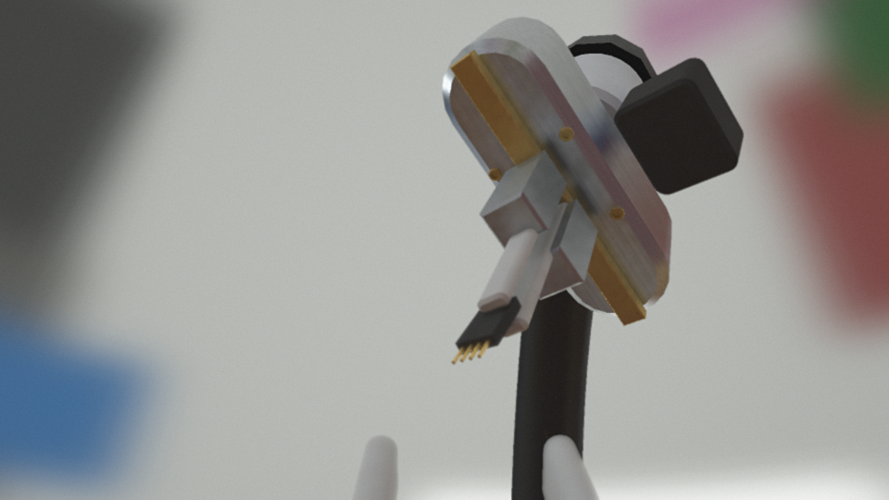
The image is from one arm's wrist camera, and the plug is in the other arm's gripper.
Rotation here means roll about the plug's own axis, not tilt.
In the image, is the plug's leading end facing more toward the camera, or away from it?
Toward
